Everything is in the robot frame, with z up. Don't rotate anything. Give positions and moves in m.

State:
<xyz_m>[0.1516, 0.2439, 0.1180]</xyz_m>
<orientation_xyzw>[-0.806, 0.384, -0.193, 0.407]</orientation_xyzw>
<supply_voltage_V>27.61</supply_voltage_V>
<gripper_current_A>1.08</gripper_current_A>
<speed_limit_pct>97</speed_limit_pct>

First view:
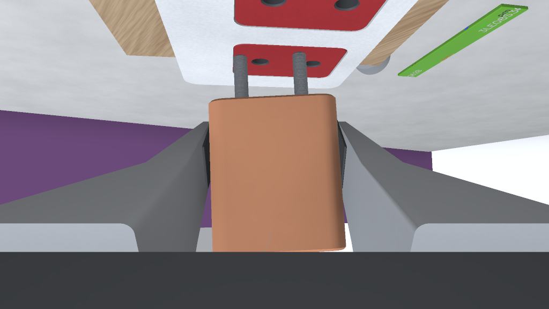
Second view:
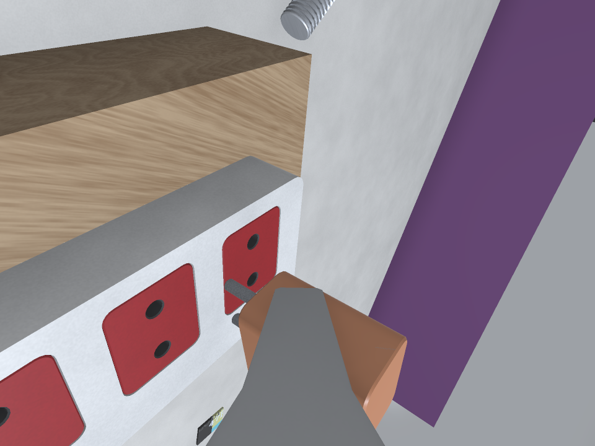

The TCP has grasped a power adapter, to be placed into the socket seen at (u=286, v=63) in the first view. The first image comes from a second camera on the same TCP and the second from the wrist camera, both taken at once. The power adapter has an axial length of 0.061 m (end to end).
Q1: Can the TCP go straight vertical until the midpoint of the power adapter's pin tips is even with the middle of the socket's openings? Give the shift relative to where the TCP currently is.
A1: [0.0000, 0.0000, -0.0032]
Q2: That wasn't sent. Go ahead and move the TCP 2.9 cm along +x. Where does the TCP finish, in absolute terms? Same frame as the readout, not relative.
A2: [0.1806, 0.2439, 0.1180]
